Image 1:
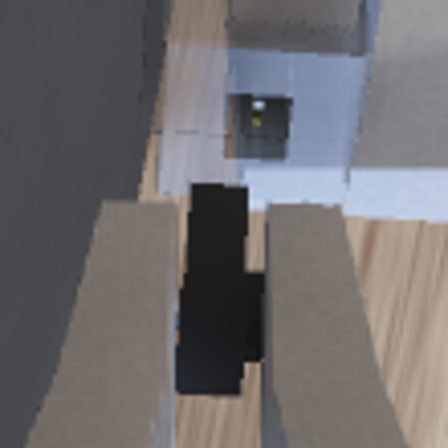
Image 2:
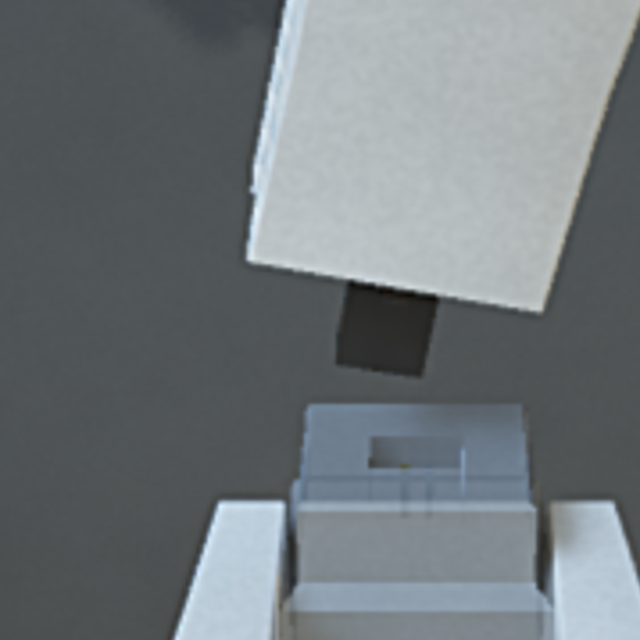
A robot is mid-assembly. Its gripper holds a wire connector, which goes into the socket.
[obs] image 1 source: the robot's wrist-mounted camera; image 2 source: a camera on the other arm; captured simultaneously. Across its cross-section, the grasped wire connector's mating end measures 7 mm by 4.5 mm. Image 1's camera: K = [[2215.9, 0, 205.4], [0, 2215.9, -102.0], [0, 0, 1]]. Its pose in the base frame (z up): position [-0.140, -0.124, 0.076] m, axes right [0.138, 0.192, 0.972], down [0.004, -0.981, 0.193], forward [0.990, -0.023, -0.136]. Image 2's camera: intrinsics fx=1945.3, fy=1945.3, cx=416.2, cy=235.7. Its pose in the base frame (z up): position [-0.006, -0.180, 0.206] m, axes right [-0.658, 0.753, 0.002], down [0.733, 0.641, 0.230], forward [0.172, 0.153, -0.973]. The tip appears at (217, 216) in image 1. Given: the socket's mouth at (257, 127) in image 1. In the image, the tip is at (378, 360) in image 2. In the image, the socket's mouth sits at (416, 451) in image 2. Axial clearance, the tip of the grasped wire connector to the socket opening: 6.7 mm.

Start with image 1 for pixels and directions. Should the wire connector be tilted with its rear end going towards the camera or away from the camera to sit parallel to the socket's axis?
Away
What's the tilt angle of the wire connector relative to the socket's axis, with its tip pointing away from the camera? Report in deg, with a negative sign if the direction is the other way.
11
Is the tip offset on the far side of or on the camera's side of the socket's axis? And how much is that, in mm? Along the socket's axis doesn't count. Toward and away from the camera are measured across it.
Far side, 2.9 mm
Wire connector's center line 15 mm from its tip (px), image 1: (210, 351)
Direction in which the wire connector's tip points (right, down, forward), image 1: [0.04, -0.52, 0.85]
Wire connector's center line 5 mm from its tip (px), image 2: (389, 304)
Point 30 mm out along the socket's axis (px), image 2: (416, 99)
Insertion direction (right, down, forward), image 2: [0.00, 0.91, 0.42]
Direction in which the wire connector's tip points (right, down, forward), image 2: [-0.18, 0.90, 0.40]
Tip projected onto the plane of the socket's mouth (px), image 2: (378, 433)
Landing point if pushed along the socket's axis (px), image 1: (219, 151)
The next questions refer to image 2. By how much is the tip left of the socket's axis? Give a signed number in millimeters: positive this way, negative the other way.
3.0
